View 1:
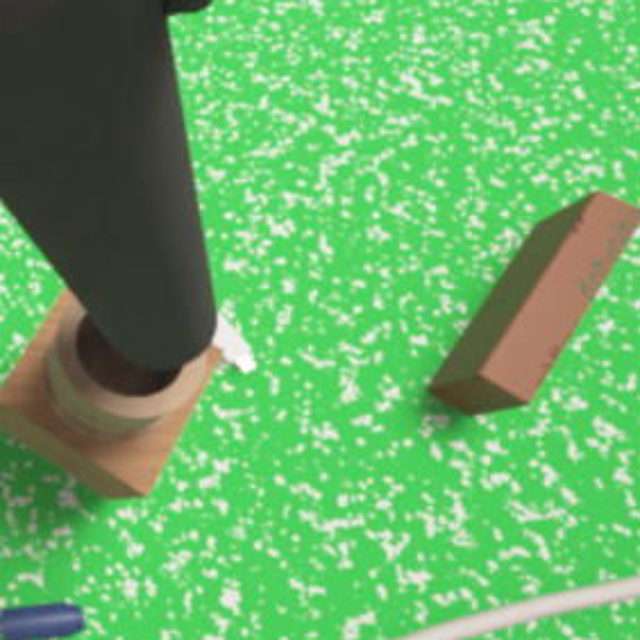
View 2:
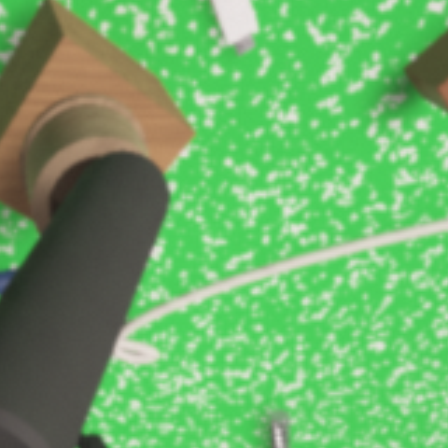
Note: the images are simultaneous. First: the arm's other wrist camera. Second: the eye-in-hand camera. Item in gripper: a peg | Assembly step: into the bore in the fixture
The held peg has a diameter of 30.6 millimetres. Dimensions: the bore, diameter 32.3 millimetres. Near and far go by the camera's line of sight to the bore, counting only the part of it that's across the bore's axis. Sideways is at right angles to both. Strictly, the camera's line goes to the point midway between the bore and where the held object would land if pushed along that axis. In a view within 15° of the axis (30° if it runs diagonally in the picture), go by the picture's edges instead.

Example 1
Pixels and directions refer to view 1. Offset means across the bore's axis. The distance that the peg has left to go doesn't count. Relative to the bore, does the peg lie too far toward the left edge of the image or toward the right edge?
It lies too far toward the right edge.

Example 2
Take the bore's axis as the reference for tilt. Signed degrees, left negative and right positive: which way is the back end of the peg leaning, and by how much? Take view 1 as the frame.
-21.5°

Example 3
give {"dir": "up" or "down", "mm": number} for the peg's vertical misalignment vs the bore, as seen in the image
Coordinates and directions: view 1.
{"dir": "up", "mm": 5.1}

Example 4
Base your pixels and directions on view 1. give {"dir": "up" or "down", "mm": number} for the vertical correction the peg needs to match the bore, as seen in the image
{"dir": "down", "mm": 5.1}
